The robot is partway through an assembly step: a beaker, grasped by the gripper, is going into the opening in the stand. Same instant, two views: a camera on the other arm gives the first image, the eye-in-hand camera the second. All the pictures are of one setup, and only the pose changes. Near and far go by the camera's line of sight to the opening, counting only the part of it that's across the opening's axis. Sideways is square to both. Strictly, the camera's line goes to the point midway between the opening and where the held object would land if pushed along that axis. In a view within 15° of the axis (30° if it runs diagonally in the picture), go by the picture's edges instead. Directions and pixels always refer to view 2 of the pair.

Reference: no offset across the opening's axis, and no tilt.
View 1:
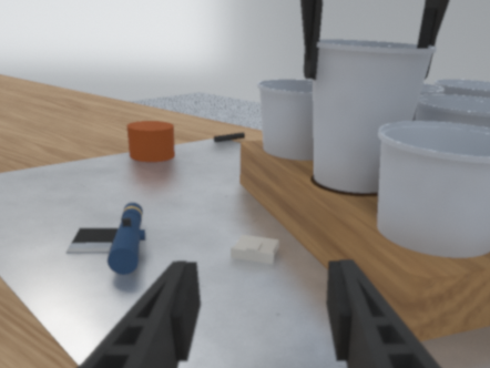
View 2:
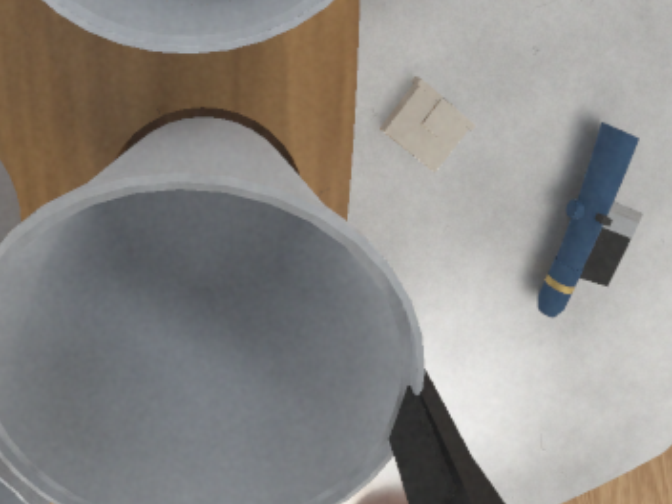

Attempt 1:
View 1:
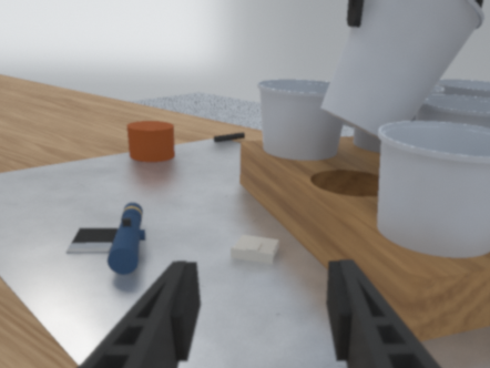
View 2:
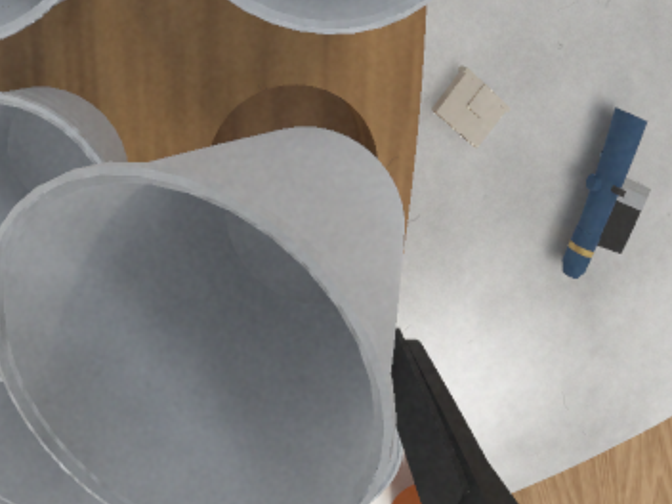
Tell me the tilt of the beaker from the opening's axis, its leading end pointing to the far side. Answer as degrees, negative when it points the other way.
+10.8

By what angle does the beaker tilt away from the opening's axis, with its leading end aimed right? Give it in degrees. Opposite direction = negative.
+22.2

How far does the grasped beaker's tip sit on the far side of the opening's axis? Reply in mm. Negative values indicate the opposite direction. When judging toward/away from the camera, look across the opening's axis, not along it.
+2.8

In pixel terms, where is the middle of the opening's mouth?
(294, 170)

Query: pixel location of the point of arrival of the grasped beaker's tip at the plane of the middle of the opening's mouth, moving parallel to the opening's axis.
(294, 180)

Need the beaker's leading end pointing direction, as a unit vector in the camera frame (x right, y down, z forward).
[0.44, -0.37, 0.82]

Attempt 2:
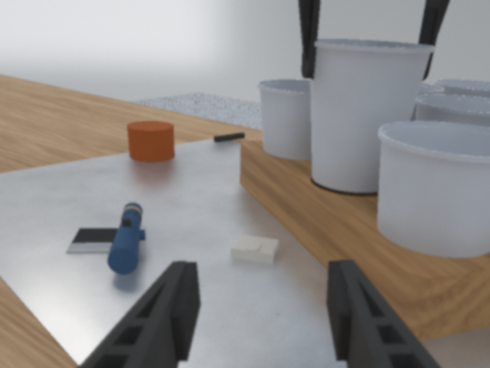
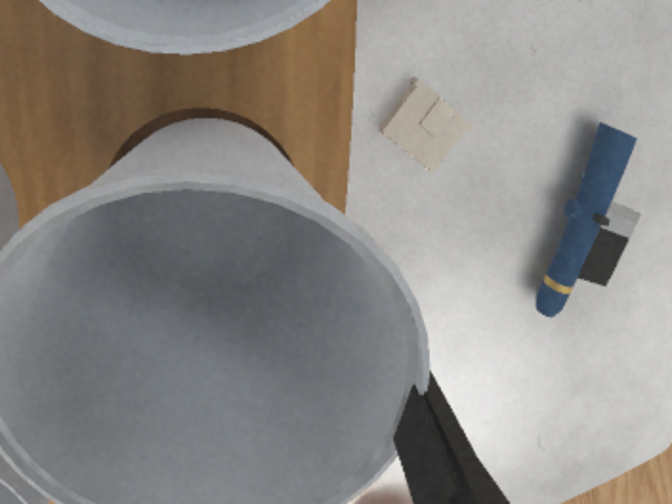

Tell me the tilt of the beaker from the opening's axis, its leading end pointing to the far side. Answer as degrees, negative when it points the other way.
+0.1

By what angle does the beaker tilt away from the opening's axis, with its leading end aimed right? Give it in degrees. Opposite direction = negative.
-0.1

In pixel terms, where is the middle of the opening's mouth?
(201, 206)

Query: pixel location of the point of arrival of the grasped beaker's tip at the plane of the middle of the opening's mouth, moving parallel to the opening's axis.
(206, 206)

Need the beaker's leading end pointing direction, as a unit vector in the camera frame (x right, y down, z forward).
[0.02, -0.42, 0.91]

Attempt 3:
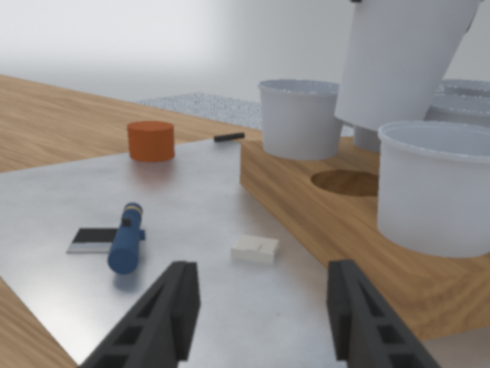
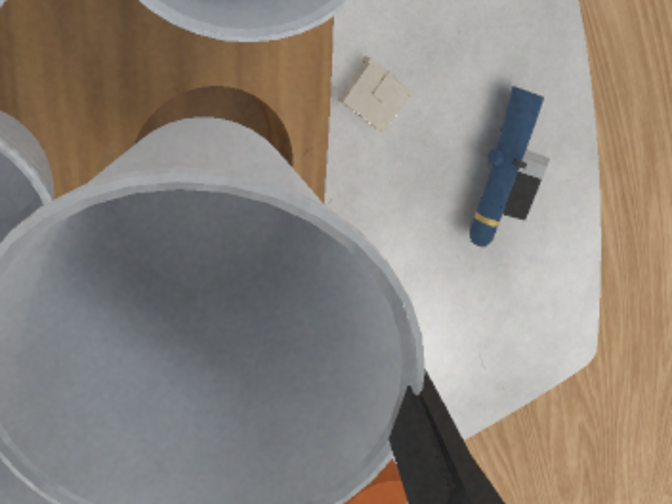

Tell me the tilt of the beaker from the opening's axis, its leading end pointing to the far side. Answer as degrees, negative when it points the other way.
+6.0

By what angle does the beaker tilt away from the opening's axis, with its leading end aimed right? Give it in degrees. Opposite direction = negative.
+9.8

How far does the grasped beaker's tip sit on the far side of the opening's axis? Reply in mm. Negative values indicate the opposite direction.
-3.8

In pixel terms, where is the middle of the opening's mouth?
(213, 167)

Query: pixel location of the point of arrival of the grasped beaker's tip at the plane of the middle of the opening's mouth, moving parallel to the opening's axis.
(185, 168)

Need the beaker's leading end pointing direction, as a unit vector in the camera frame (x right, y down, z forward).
[0.03, -0.43, 0.90]

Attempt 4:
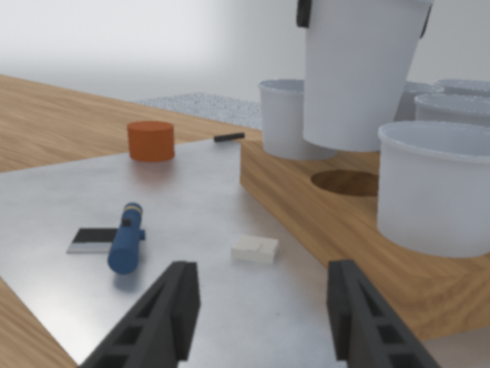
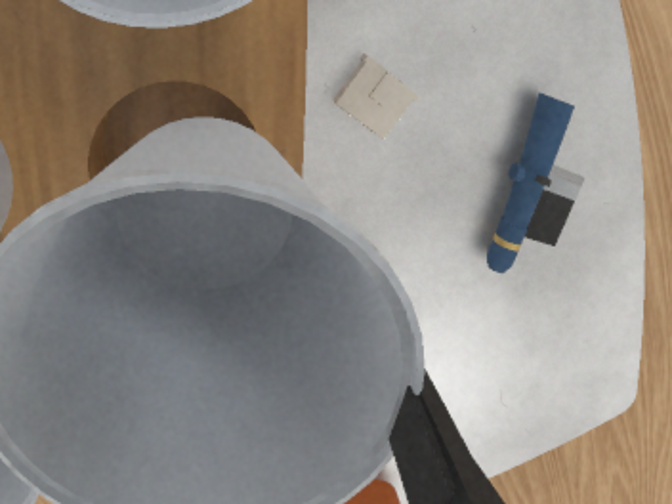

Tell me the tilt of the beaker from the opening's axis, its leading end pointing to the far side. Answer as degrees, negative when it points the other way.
+0.1

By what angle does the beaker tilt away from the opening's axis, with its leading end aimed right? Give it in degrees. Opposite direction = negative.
+2.7

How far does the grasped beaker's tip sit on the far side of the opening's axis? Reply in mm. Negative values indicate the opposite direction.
+2.7

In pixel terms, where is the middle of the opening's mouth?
(175, 168)

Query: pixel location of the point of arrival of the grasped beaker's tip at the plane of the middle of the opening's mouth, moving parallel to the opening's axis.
(202, 178)

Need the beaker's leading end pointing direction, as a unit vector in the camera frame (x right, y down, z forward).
[0.03, -0.43, 0.90]

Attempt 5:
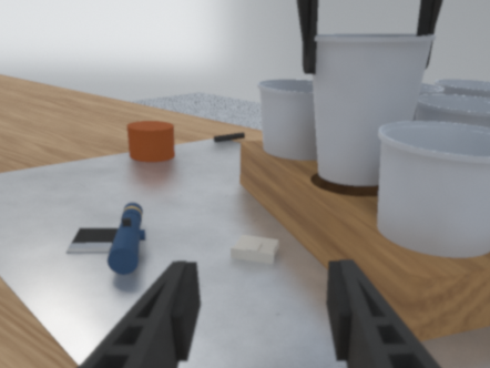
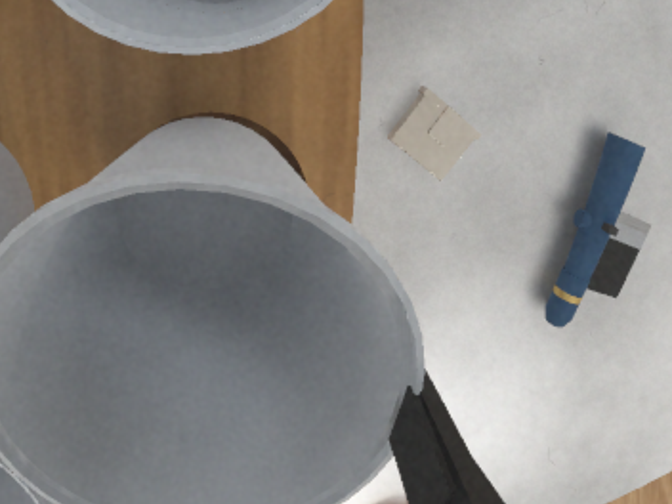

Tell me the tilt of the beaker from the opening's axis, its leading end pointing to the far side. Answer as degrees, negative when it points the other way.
-1.4

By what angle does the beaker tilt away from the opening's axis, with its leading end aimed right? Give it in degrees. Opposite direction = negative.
-2.7

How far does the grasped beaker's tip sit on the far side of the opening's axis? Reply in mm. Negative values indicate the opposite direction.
-1.5

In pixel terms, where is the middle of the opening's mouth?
(212, 208)

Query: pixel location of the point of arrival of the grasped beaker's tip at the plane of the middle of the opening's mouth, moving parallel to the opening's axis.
(205, 201)

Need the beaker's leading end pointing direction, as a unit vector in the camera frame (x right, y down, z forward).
[0.03, -0.43, 0.90]
